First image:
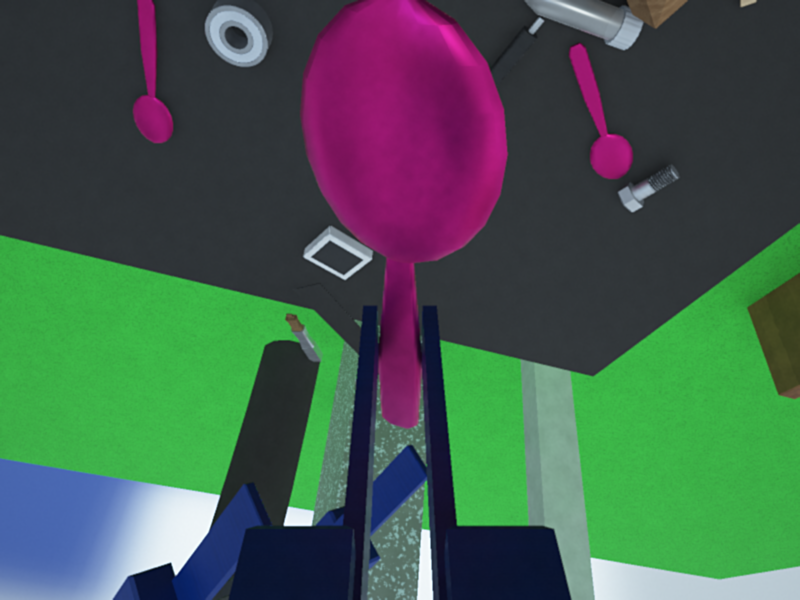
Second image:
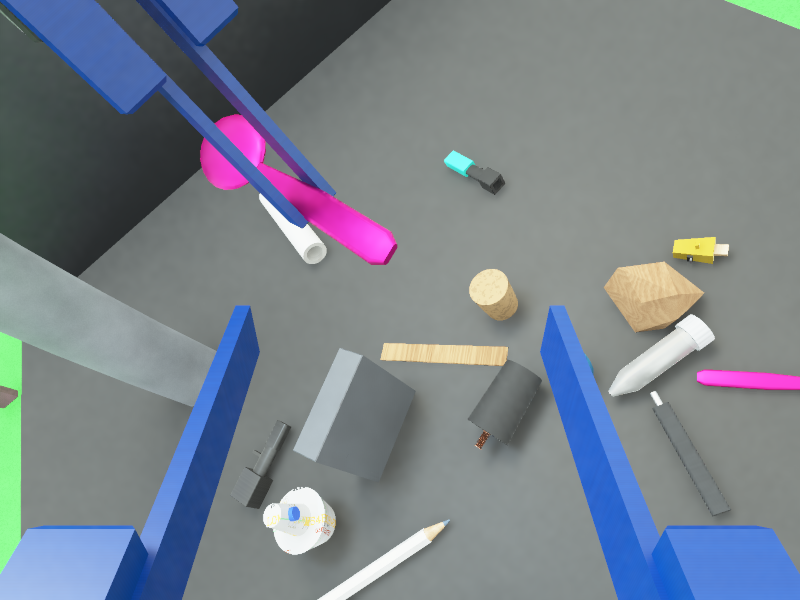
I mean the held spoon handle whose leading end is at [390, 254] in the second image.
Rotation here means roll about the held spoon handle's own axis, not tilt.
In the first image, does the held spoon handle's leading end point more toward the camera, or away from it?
Away
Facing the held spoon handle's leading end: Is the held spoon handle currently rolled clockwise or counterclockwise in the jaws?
Counterclockwise
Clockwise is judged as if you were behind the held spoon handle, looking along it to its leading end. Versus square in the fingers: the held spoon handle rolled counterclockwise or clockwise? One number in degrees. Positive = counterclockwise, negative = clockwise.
-16.9
